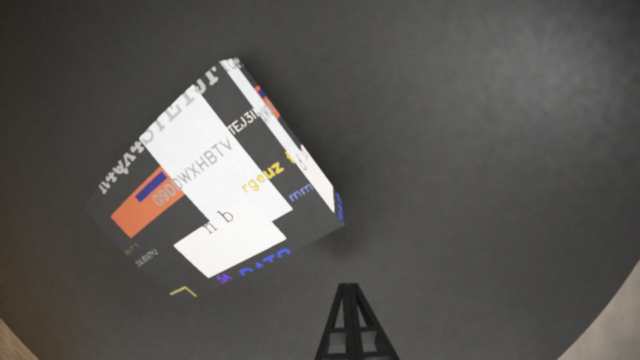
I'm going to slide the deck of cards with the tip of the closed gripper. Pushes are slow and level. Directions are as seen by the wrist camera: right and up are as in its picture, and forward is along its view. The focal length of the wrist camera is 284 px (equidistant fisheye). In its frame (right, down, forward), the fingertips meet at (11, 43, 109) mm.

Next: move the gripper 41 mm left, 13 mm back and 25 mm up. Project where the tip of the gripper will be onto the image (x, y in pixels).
(235, 231)

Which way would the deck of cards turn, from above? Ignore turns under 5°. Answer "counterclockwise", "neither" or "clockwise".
neither

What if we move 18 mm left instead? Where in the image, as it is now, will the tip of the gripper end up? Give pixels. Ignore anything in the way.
(302, 286)

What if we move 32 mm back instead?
(357, 323)

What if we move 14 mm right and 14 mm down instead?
(380, 314)

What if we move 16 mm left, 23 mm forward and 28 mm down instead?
(310, 319)

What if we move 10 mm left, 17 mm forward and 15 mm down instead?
(322, 302)
